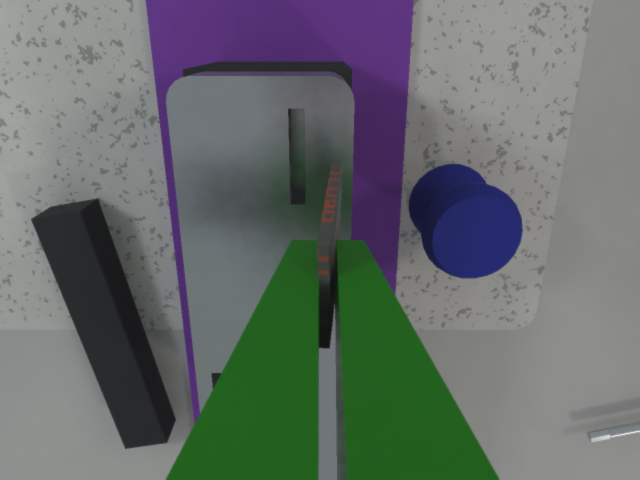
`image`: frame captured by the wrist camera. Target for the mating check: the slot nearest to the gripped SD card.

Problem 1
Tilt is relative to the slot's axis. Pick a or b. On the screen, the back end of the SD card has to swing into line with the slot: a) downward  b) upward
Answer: b
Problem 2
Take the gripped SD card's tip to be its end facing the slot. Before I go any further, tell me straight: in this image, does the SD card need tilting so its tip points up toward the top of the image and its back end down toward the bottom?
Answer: No
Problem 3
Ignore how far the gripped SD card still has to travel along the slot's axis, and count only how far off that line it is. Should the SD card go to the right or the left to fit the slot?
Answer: It should go to the left.
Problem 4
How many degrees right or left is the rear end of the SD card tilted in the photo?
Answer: 6° left.
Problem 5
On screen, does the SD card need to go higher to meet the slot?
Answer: Yes
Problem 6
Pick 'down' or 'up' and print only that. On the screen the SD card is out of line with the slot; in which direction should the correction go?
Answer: up
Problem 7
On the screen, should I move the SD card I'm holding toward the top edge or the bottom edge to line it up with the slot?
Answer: top
